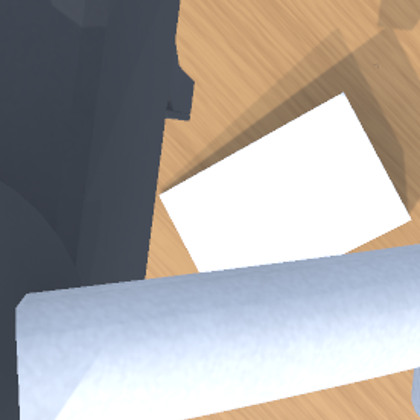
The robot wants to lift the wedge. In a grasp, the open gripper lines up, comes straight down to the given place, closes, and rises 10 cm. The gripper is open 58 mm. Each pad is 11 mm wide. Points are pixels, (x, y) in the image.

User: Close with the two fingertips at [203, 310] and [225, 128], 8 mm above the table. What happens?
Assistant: It slips out of the fingers as they lift.
